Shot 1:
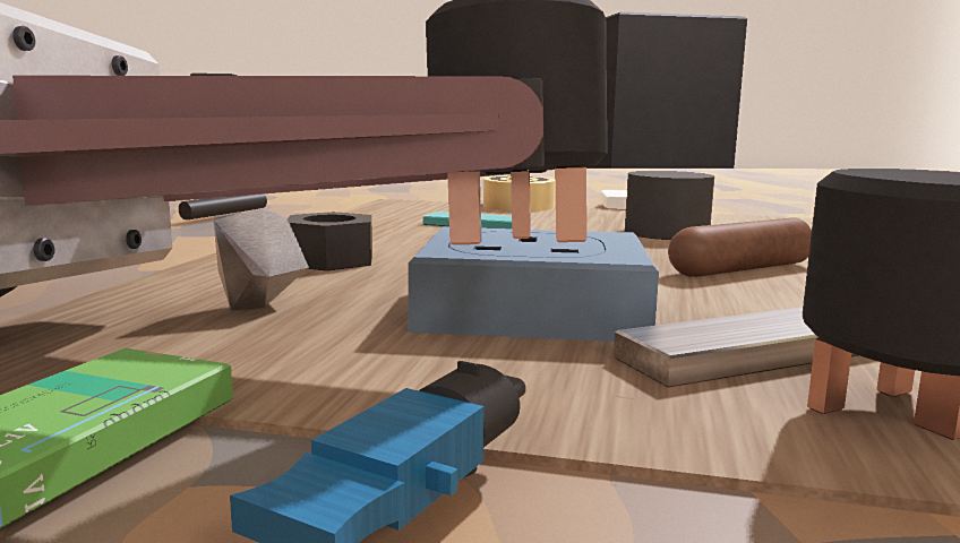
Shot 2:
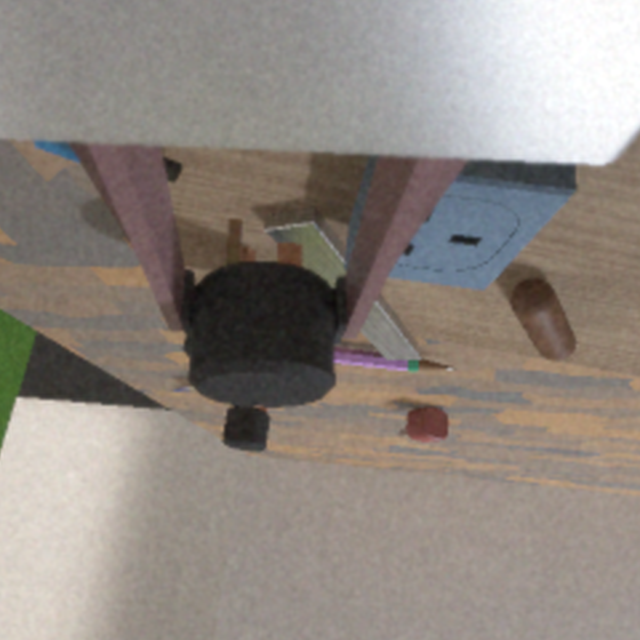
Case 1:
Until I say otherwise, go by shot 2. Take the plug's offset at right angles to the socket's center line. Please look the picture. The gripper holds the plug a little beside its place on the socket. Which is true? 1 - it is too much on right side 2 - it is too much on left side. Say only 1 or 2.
2
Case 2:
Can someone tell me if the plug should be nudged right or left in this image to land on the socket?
It should be nudged right.
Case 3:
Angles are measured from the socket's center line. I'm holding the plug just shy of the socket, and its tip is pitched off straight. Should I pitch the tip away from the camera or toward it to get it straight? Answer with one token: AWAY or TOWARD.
TOWARD
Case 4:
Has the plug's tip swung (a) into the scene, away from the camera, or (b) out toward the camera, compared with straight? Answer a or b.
a
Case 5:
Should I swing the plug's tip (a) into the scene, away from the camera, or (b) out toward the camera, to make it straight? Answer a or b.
b
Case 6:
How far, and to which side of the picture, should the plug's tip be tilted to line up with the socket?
6.5° to the right
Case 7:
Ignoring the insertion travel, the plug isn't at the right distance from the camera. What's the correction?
Move it farther from the camera.
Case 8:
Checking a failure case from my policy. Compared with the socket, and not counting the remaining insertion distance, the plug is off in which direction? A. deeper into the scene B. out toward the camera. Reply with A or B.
B
